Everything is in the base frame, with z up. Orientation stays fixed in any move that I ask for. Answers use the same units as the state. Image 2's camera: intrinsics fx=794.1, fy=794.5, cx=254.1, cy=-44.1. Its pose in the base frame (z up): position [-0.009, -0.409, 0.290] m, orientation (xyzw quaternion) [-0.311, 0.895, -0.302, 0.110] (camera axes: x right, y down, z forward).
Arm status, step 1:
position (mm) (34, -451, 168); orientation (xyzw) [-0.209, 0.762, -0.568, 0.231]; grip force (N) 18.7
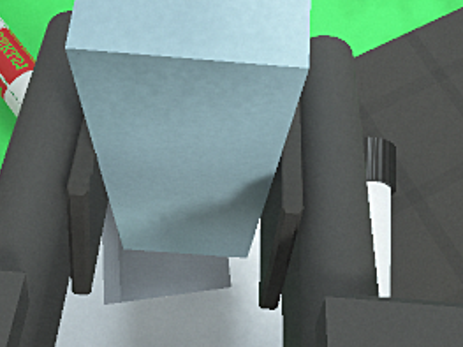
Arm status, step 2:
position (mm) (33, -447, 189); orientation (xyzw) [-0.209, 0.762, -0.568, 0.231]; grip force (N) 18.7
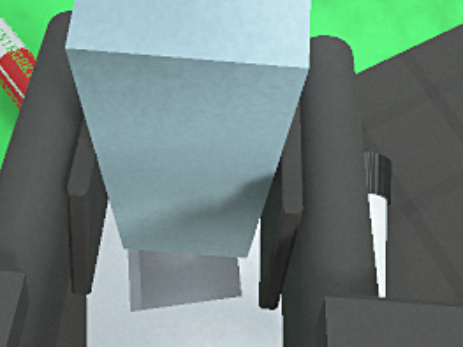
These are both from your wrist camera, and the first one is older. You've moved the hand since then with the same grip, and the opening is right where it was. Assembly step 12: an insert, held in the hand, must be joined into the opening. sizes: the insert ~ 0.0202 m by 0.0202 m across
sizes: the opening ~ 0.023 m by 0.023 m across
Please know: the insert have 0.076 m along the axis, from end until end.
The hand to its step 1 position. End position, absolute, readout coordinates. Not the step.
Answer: (34, -451, 168)
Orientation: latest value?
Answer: [-0.209, 0.762, -0.568, 0.231]
